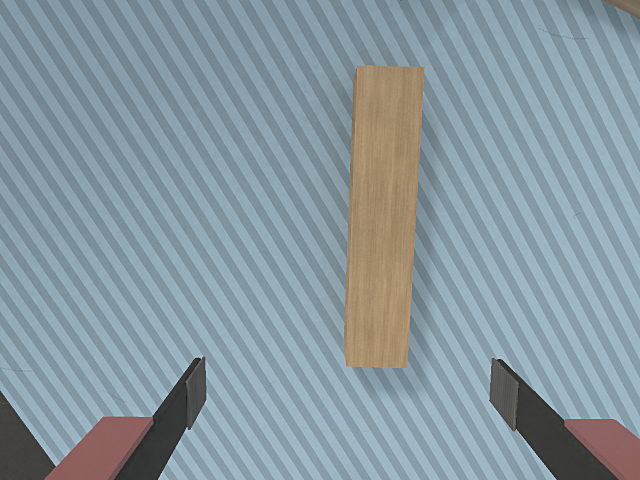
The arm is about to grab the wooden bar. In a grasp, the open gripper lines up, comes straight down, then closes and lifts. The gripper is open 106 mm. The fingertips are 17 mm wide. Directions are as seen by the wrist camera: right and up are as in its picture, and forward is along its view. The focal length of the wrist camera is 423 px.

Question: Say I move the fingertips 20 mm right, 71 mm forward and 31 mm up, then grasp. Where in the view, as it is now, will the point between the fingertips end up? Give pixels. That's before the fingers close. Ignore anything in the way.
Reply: (377, 279)

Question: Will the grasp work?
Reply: No
